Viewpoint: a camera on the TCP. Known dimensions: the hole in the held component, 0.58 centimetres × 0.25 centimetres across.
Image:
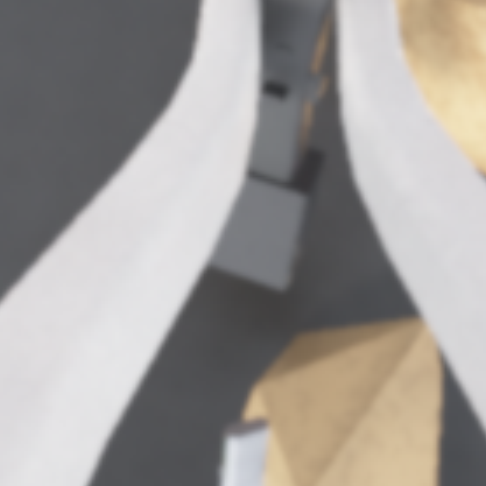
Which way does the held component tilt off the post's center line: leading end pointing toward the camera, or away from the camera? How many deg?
toward, 1°
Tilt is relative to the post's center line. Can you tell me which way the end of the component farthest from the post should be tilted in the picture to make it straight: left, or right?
Left
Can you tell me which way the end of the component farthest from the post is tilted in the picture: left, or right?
Right
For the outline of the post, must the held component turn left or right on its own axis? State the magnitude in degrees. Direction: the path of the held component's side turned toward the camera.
right, 41°
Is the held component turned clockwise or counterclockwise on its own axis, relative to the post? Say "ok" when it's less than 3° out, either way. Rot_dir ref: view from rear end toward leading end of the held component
clockwise
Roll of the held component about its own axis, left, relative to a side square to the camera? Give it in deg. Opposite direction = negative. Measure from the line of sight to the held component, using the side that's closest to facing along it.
10
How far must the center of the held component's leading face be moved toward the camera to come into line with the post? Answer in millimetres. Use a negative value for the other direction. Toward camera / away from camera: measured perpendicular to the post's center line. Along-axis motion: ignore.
7.1
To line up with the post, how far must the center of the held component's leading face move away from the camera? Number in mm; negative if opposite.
-7.1
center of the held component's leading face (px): x=246, y=250
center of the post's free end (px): x=247, y=427
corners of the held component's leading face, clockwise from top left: x=209, y=211, x=305, y=244, x=285, y=293, x=183, y=257
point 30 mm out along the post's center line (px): x=267, y=213
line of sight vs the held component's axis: 51°
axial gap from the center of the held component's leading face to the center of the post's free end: 18.9 mm
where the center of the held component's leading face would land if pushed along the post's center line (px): x=235, y=378
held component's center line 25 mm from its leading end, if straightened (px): x=262, y=63
